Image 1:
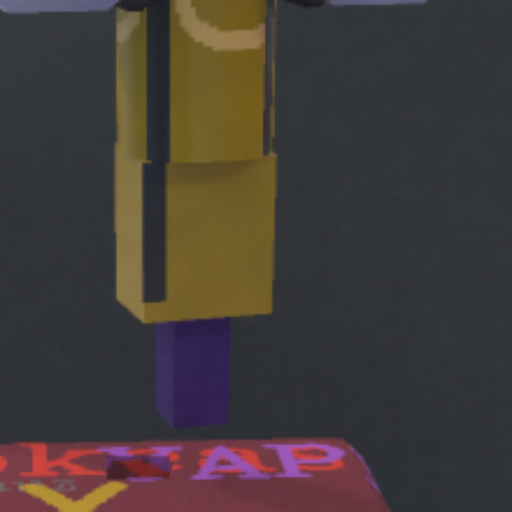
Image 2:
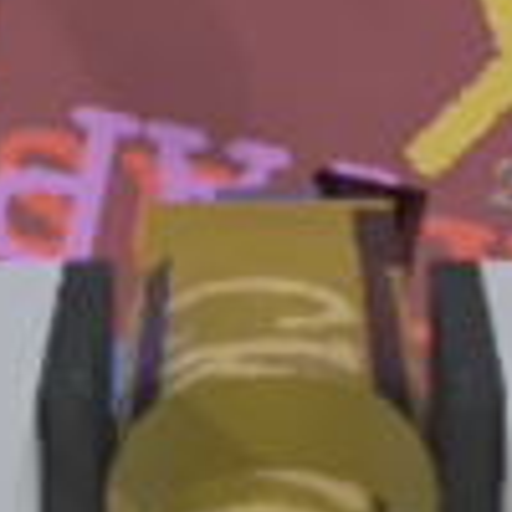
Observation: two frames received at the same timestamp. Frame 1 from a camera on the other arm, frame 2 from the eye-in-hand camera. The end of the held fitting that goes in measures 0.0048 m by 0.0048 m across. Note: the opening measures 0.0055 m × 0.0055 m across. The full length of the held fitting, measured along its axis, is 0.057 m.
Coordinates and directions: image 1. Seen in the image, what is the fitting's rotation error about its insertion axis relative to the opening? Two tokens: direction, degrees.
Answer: anticlockwise 13

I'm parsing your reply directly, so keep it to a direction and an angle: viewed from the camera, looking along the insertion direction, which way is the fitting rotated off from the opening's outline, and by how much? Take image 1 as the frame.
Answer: counterclockwise 13°

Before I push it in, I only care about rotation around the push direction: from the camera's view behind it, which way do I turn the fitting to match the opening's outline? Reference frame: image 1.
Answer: Clockwise

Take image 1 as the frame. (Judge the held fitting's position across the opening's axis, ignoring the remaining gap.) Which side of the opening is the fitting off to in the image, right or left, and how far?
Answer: Right, 4.4 mm

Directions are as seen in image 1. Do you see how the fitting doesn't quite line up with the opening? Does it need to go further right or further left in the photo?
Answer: It needs to go further left.
